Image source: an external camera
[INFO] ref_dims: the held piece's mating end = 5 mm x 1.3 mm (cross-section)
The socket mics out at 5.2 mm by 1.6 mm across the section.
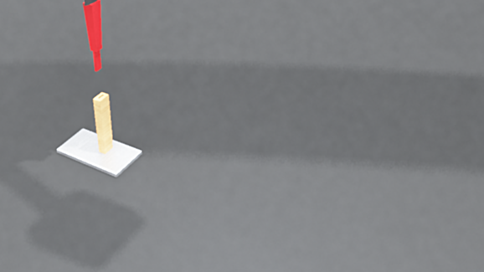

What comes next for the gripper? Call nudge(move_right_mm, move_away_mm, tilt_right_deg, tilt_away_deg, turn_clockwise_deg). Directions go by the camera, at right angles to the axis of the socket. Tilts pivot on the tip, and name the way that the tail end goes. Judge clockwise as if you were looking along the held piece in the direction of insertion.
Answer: nudge(0.0, 0.0, 0, 0, 0)
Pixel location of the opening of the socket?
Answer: (100, 96)
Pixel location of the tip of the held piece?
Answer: (98, 69)
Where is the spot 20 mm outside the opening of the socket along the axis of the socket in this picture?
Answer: (98, 68)
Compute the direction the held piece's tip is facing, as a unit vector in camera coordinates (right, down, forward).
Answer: [0.07, 0.73, 0.68]
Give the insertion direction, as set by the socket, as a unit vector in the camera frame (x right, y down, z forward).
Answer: [0.07, 0.73, 0.68]
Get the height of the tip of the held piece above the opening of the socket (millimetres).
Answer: 19.0 mm
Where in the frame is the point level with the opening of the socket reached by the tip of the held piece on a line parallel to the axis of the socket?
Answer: (100, 96)
